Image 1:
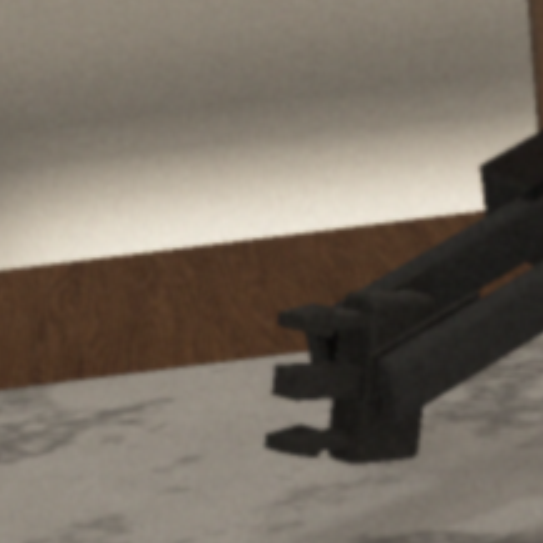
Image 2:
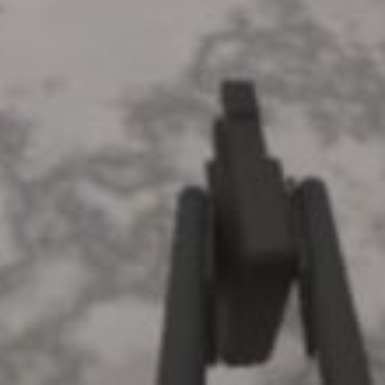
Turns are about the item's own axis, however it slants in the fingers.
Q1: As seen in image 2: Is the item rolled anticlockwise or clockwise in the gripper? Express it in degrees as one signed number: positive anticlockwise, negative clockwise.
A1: -10.9
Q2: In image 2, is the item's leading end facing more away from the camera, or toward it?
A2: Away
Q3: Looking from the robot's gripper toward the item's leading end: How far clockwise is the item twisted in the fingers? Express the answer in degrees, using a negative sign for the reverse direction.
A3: 10.9
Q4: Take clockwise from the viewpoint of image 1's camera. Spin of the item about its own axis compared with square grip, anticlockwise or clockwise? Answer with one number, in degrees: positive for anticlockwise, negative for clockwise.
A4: 10.9
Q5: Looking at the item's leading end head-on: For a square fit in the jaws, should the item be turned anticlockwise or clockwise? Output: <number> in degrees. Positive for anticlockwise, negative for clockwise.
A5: -10.9
